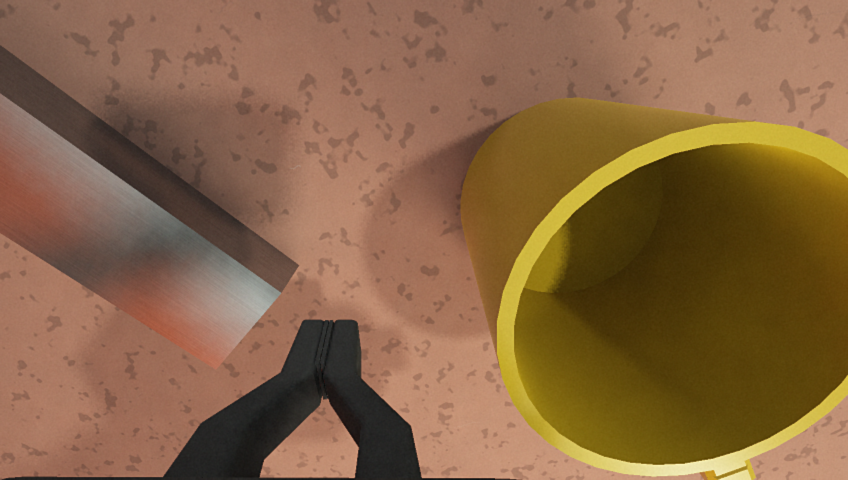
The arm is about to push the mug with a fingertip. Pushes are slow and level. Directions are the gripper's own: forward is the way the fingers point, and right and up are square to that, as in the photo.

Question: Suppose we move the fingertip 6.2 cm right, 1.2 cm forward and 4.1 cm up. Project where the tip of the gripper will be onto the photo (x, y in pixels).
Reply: [549, 206]

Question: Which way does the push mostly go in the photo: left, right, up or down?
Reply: right

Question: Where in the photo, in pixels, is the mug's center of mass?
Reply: [605, 254]

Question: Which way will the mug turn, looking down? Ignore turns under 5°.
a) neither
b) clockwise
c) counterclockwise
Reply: b

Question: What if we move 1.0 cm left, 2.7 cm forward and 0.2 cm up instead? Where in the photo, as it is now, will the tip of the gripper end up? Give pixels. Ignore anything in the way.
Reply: [317, 274]

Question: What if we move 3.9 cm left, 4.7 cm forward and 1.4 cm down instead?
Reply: [259, 271]

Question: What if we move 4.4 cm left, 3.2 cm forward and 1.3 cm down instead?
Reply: [236, 293]

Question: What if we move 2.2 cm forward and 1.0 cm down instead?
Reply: [346, 309]
